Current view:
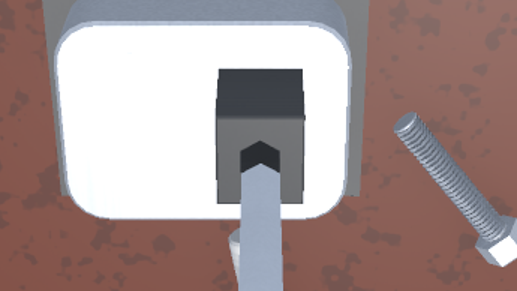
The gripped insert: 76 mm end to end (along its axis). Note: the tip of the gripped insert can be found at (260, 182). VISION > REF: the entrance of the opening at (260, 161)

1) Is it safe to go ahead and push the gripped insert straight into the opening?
Yes. It's lined up and straight, so push it straight in.
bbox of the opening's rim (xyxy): [240, 142, 279, 181]
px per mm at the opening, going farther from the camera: 5.0
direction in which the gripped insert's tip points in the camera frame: [0.00, -0.59, 0.81]
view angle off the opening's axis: 25 degrees
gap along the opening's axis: 8 mm
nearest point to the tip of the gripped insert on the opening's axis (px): (259, 182)
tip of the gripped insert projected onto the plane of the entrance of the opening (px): (260, 161)
